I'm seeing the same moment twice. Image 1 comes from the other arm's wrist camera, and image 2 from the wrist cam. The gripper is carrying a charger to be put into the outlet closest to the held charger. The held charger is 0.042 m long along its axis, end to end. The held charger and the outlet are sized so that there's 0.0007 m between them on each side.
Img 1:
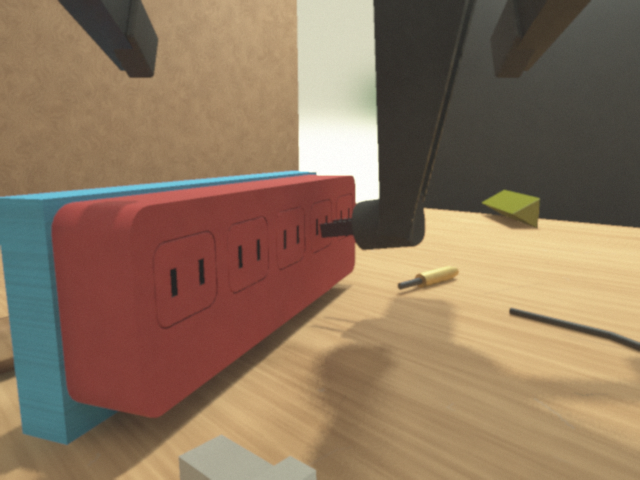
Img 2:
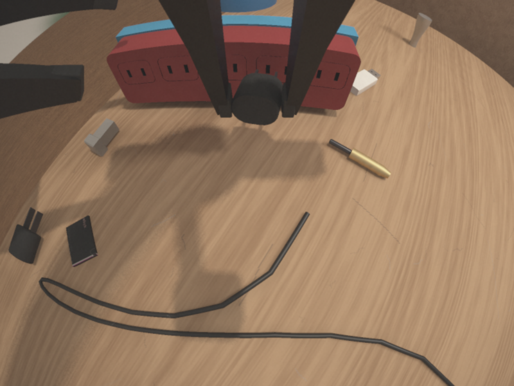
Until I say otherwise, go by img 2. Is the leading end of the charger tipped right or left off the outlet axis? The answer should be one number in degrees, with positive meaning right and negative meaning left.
6.6

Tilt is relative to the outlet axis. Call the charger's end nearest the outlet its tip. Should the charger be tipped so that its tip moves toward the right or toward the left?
Its tip should move toward the left.

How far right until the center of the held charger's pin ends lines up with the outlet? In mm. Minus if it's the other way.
6.8

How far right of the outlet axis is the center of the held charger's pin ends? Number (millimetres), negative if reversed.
-6.8

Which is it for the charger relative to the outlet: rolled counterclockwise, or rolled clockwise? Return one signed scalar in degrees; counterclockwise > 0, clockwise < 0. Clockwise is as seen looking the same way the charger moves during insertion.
0.0

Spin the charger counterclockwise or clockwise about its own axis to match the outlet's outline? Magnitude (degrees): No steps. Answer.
0.0 degrees

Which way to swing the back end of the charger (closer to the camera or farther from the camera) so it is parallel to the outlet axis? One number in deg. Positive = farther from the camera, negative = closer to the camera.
8.7

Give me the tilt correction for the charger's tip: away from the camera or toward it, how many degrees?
Toward the camera, 8.7°
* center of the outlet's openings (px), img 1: (322, 225)
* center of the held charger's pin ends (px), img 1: (327, 228)
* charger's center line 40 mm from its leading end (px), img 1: (412, 220)
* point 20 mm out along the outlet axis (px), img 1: (363, 227)
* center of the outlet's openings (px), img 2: (277, 69)
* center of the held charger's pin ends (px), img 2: (266, 74)
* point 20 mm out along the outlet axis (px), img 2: (276, 88)
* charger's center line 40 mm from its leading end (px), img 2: (254, 108)
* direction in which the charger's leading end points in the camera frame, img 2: [0.19, -0.82, 0.53]
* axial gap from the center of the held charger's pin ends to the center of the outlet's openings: 5.1 mm
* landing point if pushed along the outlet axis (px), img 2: (267, 69)
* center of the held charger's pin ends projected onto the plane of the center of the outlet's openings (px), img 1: (316, 228)

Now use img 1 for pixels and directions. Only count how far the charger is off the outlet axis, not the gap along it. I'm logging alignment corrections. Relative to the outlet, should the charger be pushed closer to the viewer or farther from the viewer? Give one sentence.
It should be pushed farther from the viewer.

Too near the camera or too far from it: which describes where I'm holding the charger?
Too near the camera.

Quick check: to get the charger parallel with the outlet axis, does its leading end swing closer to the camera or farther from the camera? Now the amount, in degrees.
closer, 7.9 degrees

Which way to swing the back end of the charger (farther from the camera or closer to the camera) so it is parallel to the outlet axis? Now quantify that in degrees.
farther, 7.9 degrees
